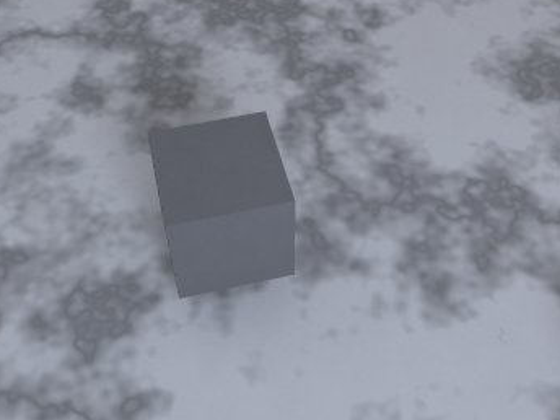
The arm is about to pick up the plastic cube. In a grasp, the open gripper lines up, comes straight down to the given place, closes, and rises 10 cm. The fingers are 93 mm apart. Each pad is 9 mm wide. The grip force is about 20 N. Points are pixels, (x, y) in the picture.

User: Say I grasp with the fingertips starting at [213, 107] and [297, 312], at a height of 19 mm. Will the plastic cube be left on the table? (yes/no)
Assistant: no
